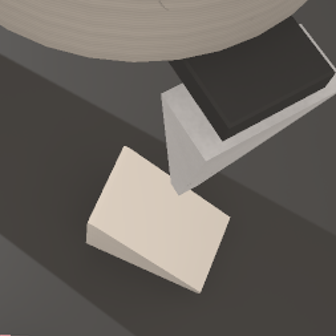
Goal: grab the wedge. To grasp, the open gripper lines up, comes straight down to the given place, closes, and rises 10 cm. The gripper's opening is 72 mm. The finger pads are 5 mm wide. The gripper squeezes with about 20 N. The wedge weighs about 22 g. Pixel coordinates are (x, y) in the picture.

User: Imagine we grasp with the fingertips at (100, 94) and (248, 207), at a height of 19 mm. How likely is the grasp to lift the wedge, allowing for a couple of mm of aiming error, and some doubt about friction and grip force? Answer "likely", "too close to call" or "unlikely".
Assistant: unlikely
